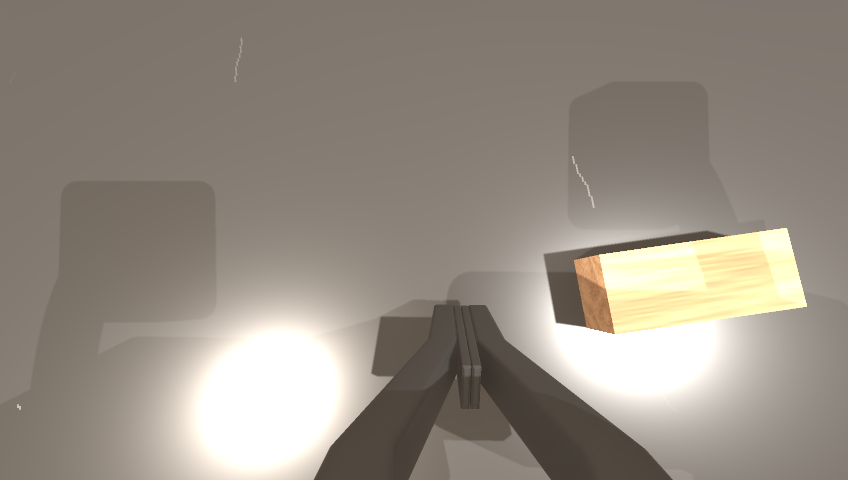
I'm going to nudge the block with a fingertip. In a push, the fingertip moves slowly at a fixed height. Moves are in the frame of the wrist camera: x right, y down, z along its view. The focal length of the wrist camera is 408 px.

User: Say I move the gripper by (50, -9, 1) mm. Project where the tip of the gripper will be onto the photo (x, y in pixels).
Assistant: (627, 292)

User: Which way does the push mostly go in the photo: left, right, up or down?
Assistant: right

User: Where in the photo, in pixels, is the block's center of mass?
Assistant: (680, 281)

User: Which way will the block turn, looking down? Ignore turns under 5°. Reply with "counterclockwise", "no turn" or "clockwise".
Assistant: no turn

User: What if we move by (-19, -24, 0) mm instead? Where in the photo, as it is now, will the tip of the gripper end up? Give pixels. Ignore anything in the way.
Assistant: (397, 243)

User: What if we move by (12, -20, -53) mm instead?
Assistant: (561, 267)
